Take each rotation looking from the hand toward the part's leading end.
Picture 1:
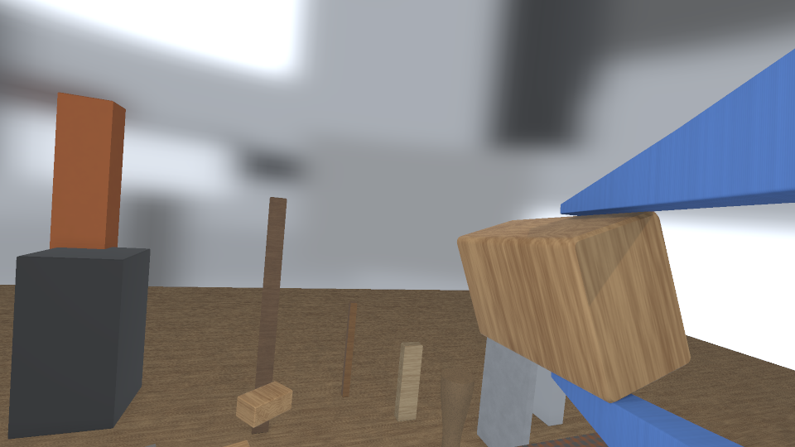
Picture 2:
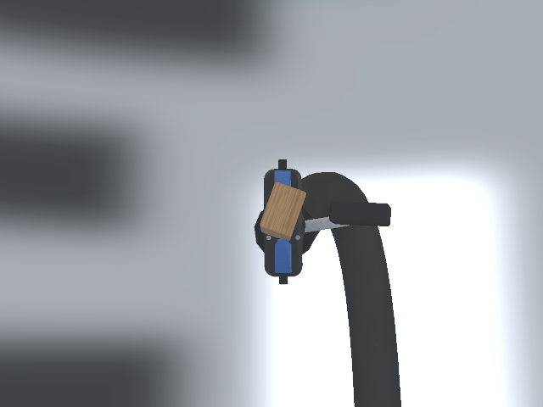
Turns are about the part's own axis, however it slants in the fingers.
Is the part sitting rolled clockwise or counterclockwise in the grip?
Counterclockwise
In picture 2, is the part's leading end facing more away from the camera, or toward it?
Toward
